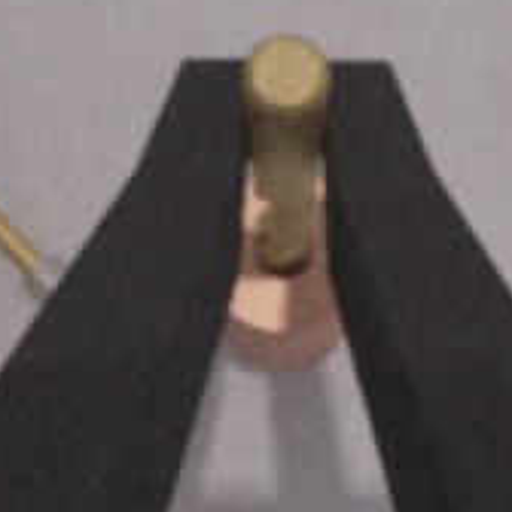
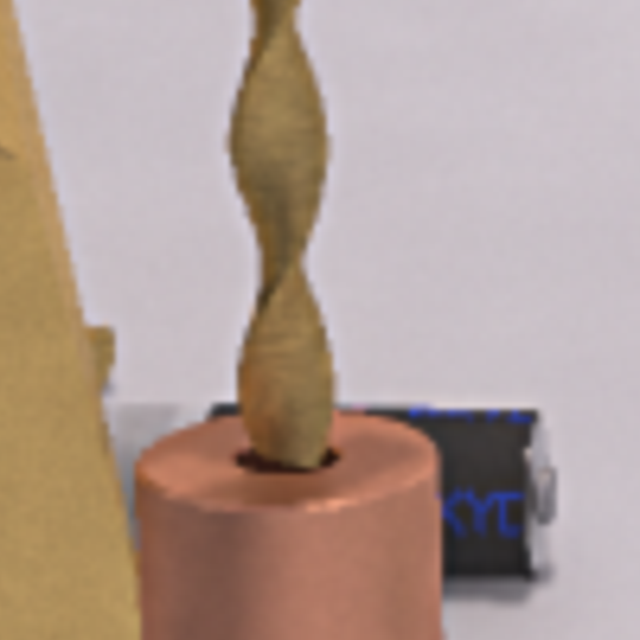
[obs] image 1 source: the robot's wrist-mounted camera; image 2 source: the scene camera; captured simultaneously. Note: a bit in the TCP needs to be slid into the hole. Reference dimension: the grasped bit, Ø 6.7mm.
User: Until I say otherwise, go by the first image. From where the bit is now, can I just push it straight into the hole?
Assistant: Yes. It's lined up and straight, so guide it straight in.
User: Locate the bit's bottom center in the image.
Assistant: (284, 249)
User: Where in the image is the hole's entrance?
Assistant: (284, 250)
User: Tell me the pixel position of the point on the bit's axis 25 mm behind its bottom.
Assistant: (284, 206)
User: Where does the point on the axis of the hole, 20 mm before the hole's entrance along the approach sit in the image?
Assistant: (284, 217)
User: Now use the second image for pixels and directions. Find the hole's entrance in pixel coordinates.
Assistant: (286, 456)
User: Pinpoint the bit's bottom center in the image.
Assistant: (287, 453)
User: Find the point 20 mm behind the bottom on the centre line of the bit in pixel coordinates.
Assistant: (278, 166)
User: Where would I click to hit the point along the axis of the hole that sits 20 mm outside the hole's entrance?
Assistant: (278, 168)
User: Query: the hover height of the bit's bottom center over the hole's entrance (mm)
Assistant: 0.2 mm
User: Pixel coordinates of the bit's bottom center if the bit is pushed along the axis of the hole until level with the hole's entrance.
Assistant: (287, 455)
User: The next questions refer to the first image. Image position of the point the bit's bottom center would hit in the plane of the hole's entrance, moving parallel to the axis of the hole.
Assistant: (284, 250)
